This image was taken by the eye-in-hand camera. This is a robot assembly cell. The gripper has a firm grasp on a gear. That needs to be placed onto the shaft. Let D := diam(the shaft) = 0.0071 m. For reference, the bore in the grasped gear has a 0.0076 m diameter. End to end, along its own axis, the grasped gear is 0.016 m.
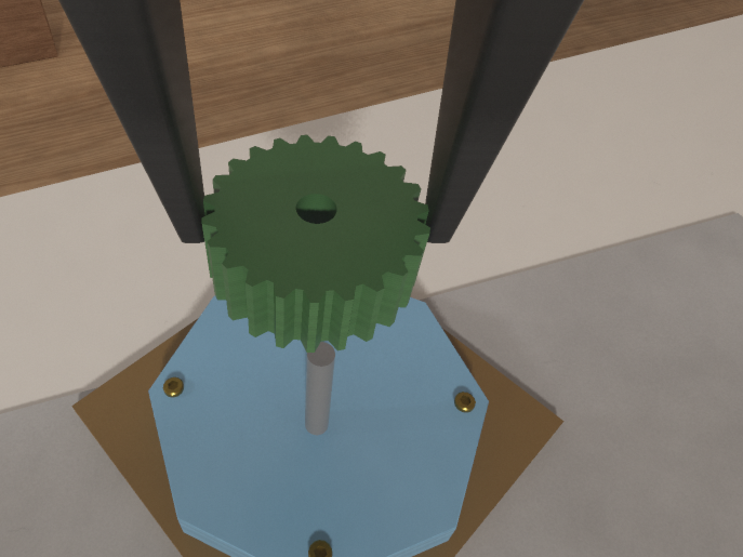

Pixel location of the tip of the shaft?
(321, 353)
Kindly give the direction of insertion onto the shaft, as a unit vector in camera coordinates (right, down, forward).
[-0.01, 0.67, 0.74]
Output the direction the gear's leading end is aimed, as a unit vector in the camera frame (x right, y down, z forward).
[-0.03, 0.64, 0.77]
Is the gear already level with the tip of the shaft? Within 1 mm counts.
No
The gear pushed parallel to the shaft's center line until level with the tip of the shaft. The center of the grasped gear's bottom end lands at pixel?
(309, 353)
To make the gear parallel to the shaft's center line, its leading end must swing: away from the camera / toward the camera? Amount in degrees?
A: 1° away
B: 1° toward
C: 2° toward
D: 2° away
C
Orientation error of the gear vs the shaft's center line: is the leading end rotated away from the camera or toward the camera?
Away
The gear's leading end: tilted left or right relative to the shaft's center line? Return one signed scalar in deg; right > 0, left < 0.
-1
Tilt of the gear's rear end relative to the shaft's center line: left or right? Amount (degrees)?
Right, 1°
